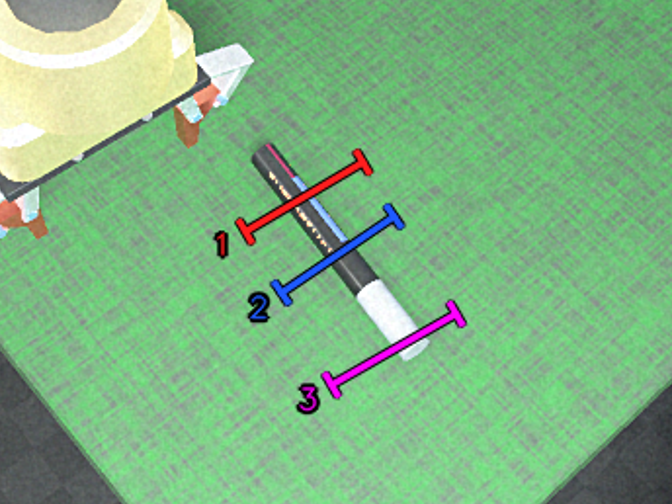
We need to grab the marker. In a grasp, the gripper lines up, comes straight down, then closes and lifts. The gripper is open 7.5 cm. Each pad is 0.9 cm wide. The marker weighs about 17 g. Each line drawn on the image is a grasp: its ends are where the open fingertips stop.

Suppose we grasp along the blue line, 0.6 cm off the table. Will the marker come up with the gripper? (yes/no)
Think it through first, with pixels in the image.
Open fingertips: [281, 292] and [394, 216]
Way in: clear.
The fingers overlap it by 1.0 cm from their tips.
Width at the pads: 1.6 cm
Once gripped, the pads press on it head-on.
Weight: about 17 g
Center of mass: [336, 248], 0.3 cm horizontally from the middle of where it's gripped
The pads can hold that.
Answer: yes
